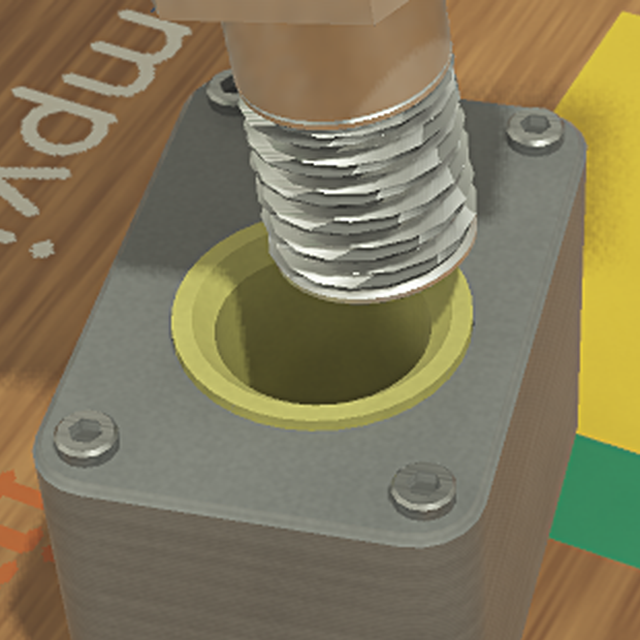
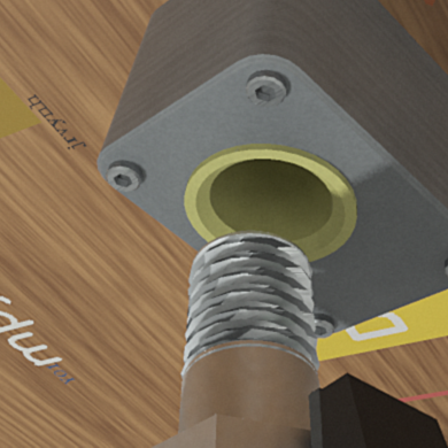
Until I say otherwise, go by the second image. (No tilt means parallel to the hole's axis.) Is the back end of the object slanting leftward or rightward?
It slants rightward.

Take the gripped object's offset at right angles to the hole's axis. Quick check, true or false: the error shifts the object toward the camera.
False

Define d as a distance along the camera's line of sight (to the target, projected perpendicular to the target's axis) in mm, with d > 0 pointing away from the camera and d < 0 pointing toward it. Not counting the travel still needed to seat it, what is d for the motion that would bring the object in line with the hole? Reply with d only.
-5.2

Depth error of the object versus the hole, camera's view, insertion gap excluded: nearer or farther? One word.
farther

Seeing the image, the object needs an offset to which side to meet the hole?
The right

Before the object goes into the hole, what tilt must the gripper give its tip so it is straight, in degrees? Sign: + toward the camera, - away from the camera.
+3°

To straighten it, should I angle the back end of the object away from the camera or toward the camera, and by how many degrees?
Away from the camera, 3 degrees

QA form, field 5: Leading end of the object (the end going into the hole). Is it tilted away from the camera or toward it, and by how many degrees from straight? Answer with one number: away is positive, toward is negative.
3°
